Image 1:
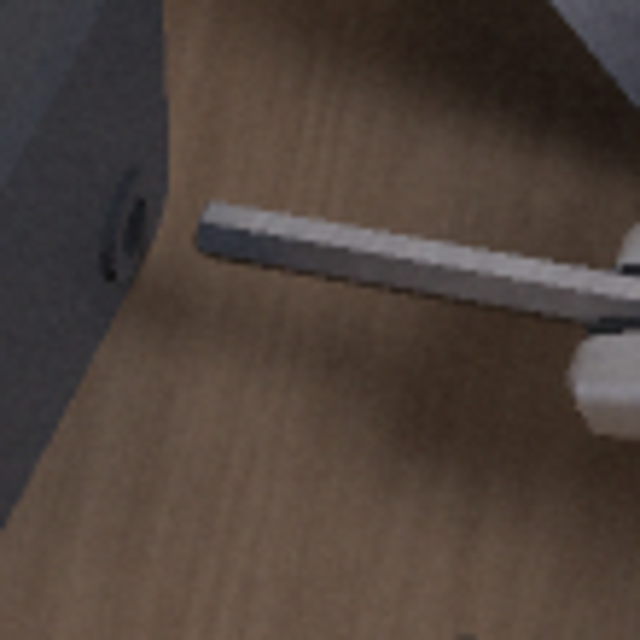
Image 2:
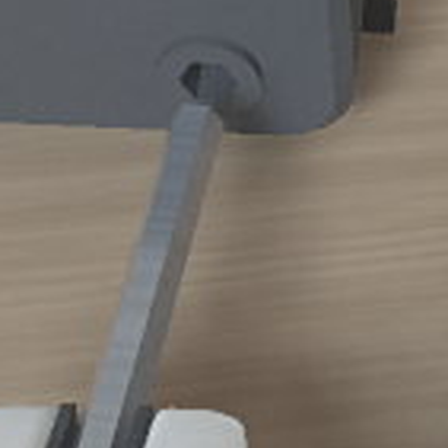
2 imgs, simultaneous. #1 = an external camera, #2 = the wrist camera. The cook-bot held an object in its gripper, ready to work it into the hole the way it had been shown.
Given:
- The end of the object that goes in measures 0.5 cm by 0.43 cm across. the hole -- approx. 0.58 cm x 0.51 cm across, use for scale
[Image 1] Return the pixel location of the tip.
(205, 229)

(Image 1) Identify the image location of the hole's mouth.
(134, 227)

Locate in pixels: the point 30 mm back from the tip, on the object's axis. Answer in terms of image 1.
(530, 288)

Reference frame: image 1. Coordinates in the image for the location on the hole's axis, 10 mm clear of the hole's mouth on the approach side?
(244, 253)

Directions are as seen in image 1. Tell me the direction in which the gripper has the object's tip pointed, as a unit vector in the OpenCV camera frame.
[-0.90, -0.14, 0.41]

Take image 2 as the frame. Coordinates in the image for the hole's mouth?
(208, 81)

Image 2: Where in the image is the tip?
(198, 120)

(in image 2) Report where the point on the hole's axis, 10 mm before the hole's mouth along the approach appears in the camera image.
(197, 161)

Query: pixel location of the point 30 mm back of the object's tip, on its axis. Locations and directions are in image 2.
(130, 354)

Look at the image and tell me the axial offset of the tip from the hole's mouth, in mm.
6.5 mm

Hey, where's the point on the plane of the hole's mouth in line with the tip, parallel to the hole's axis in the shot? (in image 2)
(206, 68)

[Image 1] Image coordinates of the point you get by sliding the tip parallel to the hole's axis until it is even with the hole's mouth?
(133, 212)

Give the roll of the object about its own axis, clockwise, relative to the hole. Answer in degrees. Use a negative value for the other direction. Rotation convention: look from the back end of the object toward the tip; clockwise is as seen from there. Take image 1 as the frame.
-2

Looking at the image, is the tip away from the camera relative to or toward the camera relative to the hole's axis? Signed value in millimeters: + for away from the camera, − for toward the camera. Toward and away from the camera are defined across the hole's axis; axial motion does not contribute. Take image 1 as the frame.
-1.3

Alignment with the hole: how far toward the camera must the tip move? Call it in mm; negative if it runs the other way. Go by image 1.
-1.3

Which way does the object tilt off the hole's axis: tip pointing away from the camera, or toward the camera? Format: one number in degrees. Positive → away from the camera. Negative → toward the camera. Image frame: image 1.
8

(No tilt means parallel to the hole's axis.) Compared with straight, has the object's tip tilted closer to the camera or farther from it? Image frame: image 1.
Farther from the camera.

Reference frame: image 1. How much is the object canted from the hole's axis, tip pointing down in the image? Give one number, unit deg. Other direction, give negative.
3

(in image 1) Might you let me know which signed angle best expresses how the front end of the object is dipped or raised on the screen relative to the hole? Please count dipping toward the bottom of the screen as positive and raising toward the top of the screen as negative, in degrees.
+3°
